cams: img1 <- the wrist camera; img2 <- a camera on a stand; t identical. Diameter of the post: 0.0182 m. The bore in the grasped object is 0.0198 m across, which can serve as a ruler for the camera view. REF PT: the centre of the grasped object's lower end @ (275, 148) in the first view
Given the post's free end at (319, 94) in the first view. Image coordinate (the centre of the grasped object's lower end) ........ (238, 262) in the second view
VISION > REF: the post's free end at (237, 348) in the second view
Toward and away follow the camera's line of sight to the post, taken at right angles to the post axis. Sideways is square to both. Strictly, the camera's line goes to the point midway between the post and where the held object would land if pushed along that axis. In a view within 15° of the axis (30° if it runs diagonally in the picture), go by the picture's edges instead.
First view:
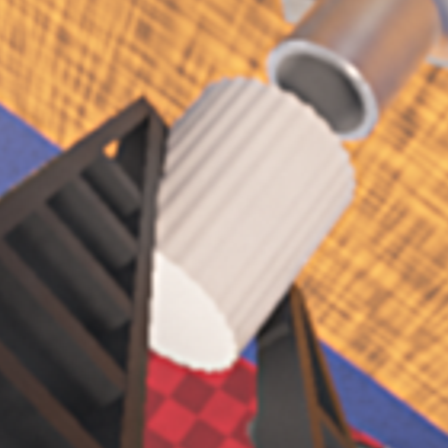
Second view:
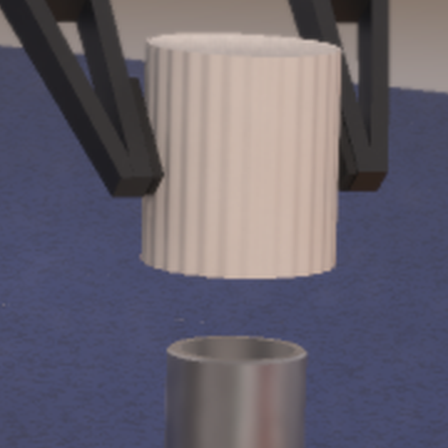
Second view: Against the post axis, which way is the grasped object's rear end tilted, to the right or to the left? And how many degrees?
0°

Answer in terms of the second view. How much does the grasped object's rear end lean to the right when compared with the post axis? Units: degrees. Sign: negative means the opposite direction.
0

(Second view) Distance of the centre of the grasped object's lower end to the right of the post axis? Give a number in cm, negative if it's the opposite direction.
-0.01

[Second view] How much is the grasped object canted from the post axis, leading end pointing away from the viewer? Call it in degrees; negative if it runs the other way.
0
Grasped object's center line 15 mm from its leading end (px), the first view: (214, 223)
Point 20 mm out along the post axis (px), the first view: (243, 189)
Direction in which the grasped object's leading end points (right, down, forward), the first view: [0.52, -0.66, 0.54]
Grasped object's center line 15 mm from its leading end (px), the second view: (241, 149)
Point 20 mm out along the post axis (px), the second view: (241, 200)
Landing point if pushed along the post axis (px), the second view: (236, 348)
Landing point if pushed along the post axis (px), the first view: (319, 93)
